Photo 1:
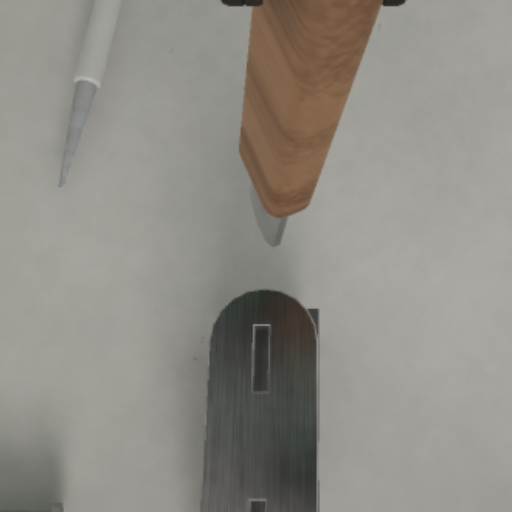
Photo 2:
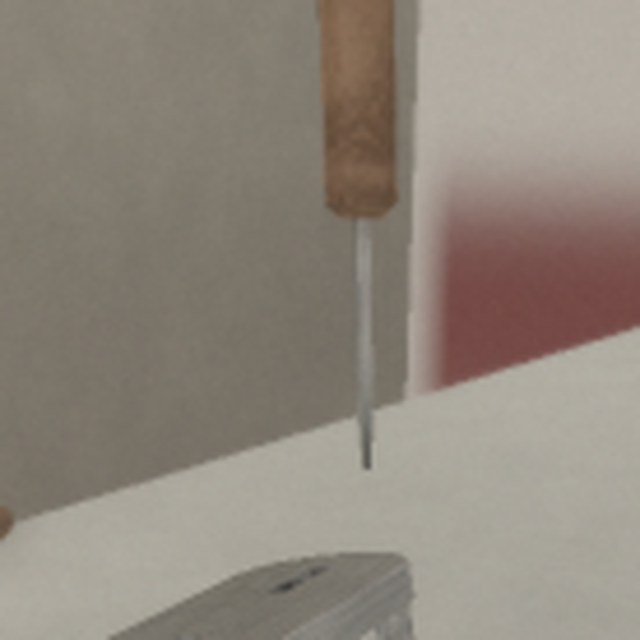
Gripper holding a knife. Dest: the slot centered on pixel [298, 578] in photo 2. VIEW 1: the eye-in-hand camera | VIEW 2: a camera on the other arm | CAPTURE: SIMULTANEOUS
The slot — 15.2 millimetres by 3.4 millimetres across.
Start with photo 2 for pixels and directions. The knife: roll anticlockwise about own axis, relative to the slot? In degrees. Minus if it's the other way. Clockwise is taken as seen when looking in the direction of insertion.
25

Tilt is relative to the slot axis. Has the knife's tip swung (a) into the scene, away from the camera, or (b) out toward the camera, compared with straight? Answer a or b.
a

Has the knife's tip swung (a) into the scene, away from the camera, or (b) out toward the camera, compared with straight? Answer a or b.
a

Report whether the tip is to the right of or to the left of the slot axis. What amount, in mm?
12 mm right

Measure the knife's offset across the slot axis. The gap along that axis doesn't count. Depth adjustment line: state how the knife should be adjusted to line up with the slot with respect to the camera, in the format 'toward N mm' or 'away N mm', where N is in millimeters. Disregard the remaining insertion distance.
toward 26 mm

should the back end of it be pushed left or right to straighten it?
left

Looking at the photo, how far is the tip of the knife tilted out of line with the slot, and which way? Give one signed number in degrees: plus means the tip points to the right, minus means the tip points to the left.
-7°

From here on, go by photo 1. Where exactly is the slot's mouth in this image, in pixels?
[260, 358]

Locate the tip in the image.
[262, 230]

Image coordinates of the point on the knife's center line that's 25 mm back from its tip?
[270, 194]

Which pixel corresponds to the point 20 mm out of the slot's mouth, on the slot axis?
[255, 344]

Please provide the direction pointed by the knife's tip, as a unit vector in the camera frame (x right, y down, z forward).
[-0.12, 0.41, 0.91]

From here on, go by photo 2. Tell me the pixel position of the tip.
[366, 467]

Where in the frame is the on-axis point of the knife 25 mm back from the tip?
[362, 296]

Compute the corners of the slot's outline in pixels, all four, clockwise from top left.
[263, 591], [309, 566], [332, 565], [286, 590]

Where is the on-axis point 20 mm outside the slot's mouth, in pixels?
[275, 430]

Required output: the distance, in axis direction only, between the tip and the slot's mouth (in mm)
10

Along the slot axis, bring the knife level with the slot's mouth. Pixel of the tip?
[376, 535]

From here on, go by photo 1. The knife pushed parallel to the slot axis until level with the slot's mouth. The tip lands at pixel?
[264, 242]

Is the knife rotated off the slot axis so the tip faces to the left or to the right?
left

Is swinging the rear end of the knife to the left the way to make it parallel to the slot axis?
yes
